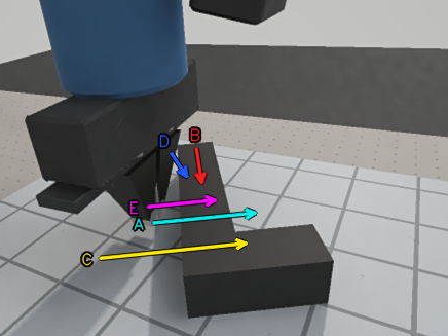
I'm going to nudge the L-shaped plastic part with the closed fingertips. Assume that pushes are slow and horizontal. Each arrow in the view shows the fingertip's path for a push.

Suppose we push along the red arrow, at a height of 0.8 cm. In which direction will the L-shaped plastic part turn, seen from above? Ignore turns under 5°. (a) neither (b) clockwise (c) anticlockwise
a
